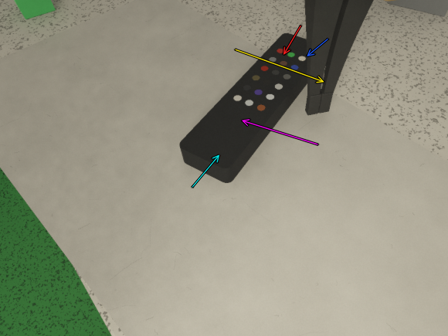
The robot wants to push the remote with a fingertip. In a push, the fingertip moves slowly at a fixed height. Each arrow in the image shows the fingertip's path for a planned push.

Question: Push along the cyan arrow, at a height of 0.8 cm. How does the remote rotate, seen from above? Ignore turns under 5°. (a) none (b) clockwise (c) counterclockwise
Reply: a
